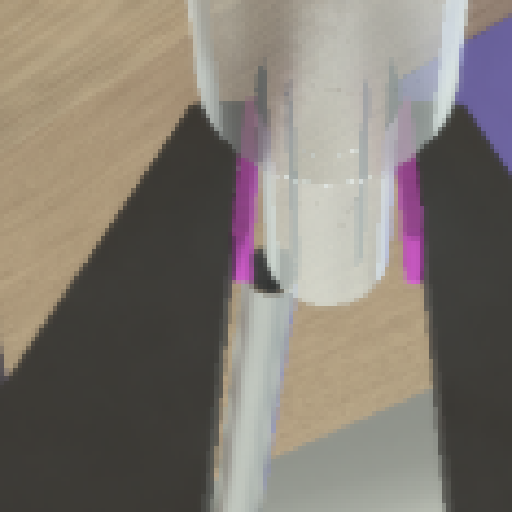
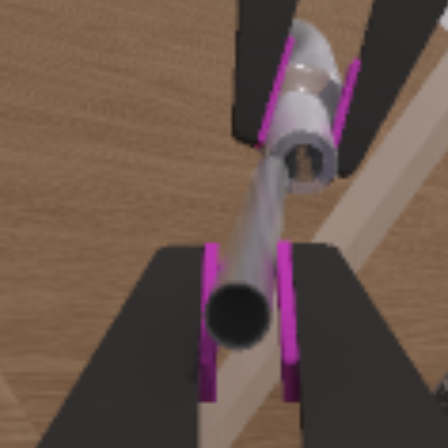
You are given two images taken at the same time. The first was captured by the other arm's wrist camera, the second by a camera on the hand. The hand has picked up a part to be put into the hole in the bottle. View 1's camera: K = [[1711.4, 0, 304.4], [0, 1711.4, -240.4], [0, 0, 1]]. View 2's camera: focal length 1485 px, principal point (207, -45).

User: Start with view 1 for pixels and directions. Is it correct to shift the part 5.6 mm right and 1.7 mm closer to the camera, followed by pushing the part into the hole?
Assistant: Not yet. Swing the part's tail end 5.9 degrees right and 8.2 degrees farther from the camera, pivoting on its tip. Then make that move, and guide it straight in.
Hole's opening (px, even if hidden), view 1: (327, 247)
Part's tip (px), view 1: (271, 270)
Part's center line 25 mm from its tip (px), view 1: (254, 392)
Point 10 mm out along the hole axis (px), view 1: (327, 289)
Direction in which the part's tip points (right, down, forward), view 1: [0.09, -0.74, -0.66]
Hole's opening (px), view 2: (303, 163)
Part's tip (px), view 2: (271, 173)
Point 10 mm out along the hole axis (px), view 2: (306, 178)
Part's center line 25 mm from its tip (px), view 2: (267, 190)
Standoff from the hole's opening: 8.8 mm
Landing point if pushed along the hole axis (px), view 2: (270, 160)
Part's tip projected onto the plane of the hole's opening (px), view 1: (269, 232)

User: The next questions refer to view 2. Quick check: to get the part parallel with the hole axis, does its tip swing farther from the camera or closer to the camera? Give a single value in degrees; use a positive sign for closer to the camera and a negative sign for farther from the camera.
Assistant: 10.0

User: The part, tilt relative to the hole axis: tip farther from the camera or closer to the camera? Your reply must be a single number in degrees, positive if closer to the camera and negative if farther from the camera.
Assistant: -10.0
